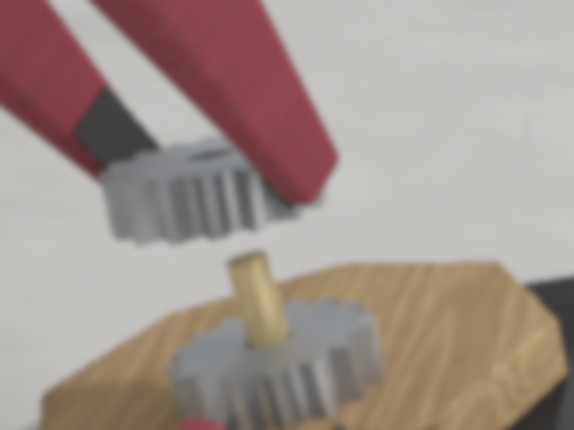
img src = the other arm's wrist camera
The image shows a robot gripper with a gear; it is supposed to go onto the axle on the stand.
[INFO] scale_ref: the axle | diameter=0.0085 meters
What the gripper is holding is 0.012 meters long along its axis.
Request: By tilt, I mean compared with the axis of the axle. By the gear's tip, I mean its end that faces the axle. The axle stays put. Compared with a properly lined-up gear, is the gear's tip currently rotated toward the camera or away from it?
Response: The tip is rotated 2° toward the camera.
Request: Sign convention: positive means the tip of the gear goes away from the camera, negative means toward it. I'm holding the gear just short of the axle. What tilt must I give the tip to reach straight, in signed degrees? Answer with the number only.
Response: 2
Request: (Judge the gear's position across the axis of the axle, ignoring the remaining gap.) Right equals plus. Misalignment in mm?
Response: -2.6 mm
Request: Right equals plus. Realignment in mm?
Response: 2.6 mm
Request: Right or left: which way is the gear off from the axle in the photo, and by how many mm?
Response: Left, 2.6 mm
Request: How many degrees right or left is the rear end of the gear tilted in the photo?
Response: 6° right.
